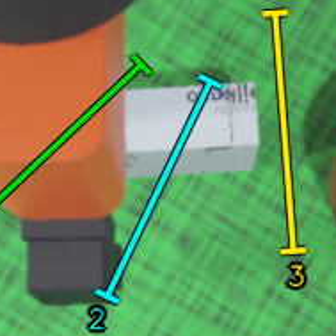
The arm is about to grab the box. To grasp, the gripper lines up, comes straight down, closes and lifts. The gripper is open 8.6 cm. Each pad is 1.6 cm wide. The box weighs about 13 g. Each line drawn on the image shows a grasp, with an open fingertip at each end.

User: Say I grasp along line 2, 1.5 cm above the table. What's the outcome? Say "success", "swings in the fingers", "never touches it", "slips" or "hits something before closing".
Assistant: success
